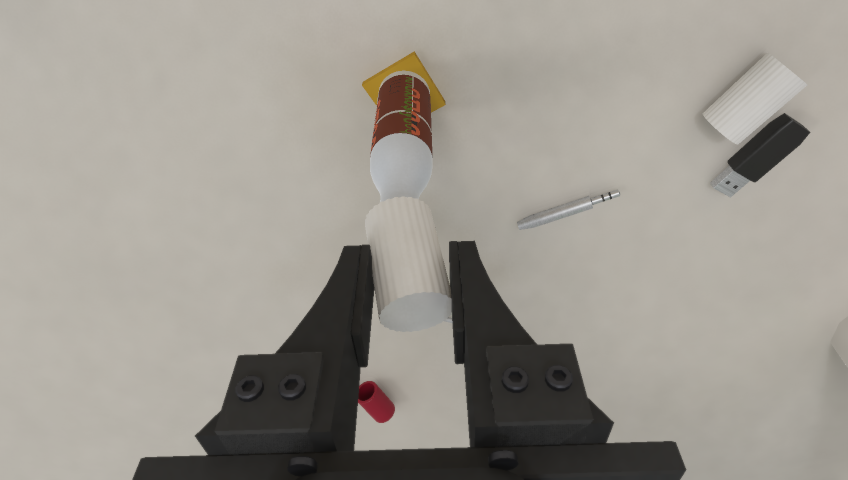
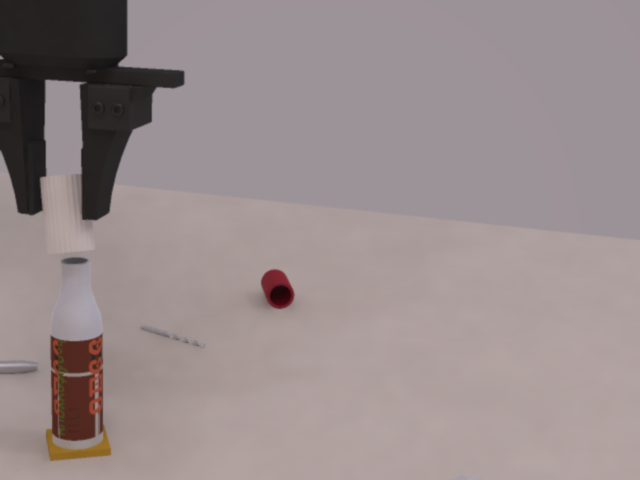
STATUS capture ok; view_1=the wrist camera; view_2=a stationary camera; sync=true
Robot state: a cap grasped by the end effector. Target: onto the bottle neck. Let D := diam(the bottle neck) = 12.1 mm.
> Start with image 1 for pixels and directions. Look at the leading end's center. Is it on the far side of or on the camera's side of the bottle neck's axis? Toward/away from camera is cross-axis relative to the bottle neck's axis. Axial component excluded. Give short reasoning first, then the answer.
Image 1: leading end at (398, 219), bottle neck at (398, 218)
Image 2: leading end at (71, 251), bottle neck at (75, 260)
Let g be the gap along the axis, d the offset away from image 1's camera, and s the offset to the right in image 1
s ≈ -0.1 mm
In image 1 it looks 0.3 mm out along the axis: 0.64 g + 0.77 d = 0.3
In image 2 it looks 3.8 mm out along the axis: 0.96 g + 0.23 d + 0.13 s = 3.8
Solving: g = 4.8 mm, d = -3.6 mm
Answer: Camera's side
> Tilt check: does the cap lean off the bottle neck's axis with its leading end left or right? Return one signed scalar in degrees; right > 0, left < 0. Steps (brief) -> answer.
Leading end at (398, 219)
30 mm back along its center line: (416, 308)
If it were straight, that would be at (394, 296)
The difference has a component of 22.3 px right
At about 3.96 px/mm, that's 22.3 / 3.96 = 5.6 mm
Its rear end leans asin(5.6 / 30) = 11° that way, so its leading end points left
Answer: -11
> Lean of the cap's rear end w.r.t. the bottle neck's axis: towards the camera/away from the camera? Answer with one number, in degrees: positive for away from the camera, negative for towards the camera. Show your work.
If it were straight, the cap would be seen about 40° from end-on
It's seen about 51° from end-on
Its rear end leans 51 - 40 = 11° away from the camera, so its leading end points towards the camera
Answer: 11
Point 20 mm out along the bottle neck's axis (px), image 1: (396, 265)
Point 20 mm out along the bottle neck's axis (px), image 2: (75, 214)
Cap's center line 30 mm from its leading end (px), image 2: (64, 179)
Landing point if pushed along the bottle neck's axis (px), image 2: (71, 262)
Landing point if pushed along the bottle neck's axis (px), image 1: (398, 209)
